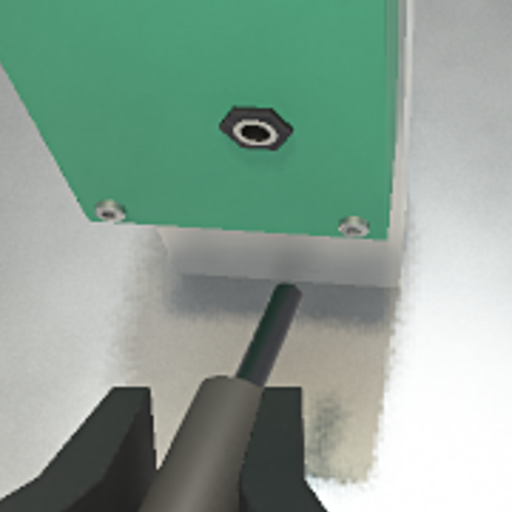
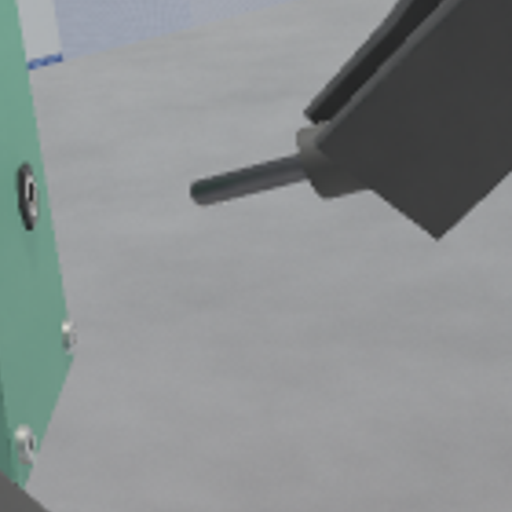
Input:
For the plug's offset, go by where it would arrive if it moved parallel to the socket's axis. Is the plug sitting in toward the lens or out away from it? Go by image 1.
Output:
out
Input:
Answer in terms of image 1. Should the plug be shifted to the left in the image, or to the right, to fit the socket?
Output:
It should be shifted to the left.
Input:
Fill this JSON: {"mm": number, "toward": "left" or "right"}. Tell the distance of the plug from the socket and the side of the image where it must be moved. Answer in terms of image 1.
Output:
{"mm": 7.9, "toward": "left"}
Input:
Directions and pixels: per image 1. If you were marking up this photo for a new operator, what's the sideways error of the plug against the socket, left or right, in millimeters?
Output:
Right, 7.9 mm
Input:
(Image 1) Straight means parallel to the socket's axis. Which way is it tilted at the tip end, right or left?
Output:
right
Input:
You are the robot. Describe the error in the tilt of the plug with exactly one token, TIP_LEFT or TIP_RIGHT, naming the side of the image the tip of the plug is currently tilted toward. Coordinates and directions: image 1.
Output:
TIP_RIGHT
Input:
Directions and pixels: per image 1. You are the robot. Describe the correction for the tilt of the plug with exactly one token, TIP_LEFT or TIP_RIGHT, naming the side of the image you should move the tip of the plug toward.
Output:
TIP_LEFT
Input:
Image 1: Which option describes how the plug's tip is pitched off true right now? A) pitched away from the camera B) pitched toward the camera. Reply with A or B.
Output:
A
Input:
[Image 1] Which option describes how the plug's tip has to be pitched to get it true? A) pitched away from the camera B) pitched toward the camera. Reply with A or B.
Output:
B
